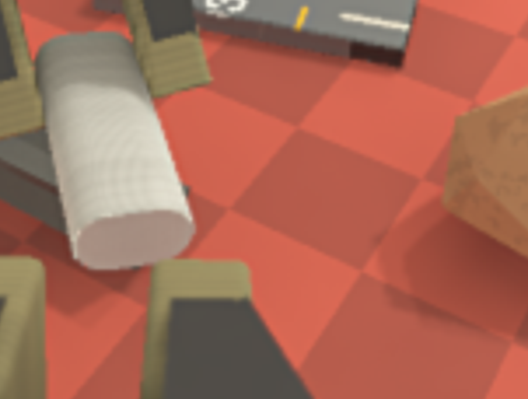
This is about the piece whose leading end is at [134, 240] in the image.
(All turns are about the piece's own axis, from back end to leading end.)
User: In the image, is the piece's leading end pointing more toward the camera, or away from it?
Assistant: Toward

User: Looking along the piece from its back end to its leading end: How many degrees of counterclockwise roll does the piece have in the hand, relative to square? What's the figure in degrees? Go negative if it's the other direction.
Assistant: 12
